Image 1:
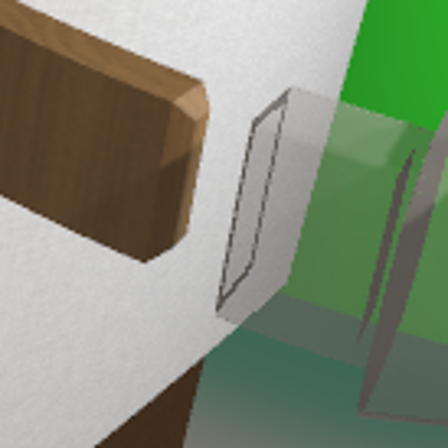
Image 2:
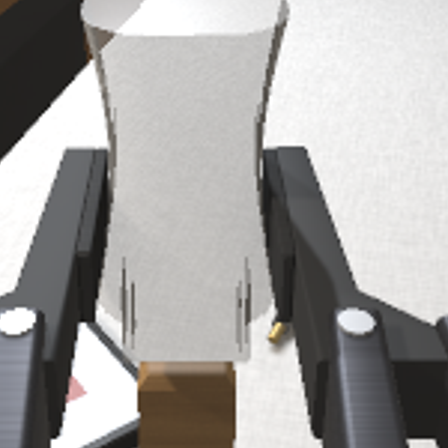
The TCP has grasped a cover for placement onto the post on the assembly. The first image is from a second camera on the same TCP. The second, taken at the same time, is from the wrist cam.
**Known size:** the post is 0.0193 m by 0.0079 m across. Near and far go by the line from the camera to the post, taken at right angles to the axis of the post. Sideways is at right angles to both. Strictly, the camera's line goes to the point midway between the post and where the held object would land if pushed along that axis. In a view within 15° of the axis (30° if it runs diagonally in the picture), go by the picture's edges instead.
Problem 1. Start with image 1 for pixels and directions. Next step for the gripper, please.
It's lined up and straight, so push it straight on.

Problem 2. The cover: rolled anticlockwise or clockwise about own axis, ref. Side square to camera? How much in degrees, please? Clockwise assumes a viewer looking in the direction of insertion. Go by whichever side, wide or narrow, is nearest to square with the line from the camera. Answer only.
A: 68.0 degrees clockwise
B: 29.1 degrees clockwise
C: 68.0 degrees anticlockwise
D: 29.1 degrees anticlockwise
D

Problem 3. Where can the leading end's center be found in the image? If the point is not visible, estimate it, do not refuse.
(251,201)

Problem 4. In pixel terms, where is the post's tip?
(190,180)

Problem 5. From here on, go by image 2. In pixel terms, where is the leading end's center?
(186,342)

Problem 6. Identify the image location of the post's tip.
(186,368)

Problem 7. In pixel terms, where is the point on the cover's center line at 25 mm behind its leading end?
(185,235)

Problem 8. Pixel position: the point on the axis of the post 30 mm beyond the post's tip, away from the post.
(186,243)

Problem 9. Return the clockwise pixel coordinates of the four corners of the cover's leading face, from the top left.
(127,321), (244,321), (248,364), (123,364)

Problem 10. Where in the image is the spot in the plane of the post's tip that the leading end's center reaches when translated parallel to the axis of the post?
(186,367)

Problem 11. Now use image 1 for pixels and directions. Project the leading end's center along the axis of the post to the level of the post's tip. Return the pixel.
(192,178)

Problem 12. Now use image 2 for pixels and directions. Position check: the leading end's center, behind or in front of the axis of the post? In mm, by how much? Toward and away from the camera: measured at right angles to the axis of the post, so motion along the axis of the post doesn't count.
0.3 mm behind
